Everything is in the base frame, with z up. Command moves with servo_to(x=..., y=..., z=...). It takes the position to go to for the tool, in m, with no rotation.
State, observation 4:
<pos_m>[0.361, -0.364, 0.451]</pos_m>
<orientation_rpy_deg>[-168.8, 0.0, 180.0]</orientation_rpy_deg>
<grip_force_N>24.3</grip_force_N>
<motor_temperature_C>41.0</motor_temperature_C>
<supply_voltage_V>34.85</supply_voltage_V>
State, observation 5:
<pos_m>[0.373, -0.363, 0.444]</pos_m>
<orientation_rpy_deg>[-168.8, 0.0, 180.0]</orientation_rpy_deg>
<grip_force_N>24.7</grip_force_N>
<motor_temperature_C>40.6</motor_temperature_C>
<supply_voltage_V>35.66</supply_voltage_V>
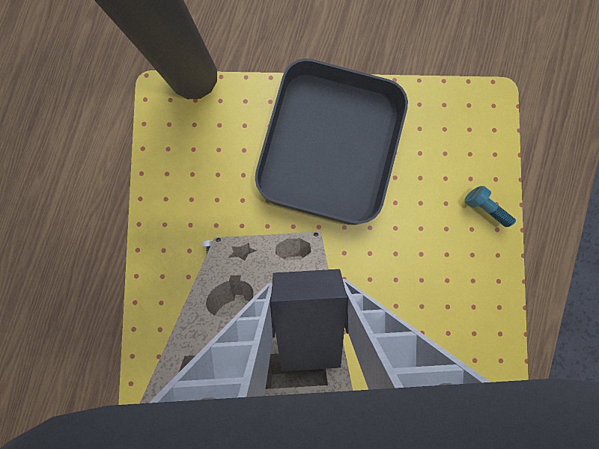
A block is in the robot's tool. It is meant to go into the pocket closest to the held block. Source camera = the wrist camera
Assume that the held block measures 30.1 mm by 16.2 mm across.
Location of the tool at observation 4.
[0.361, -0.364, 0.451]
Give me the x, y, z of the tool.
[0.373, -0.363, 0.444]
